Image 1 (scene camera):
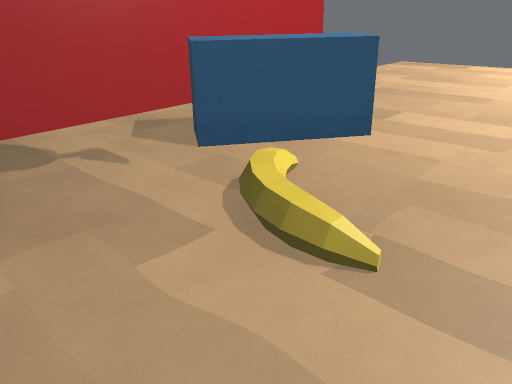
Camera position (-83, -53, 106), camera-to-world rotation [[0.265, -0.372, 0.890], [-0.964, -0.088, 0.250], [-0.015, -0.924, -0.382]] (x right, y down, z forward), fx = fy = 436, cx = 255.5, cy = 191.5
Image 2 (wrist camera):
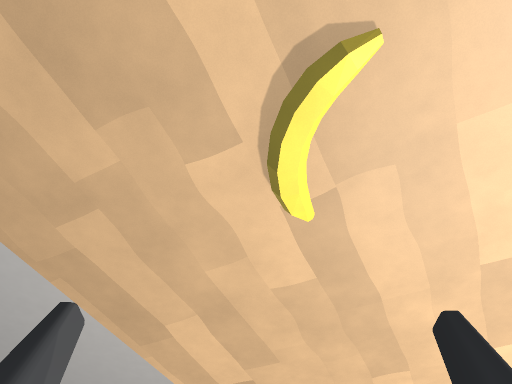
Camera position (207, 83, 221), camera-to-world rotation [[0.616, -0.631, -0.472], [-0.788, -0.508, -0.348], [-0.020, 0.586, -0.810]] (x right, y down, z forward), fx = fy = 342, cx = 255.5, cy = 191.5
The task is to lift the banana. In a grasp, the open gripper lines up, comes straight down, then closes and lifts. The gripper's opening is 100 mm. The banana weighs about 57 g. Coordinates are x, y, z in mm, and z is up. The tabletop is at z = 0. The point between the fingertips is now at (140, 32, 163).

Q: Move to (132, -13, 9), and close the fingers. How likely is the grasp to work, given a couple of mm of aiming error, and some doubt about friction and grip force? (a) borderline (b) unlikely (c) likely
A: c
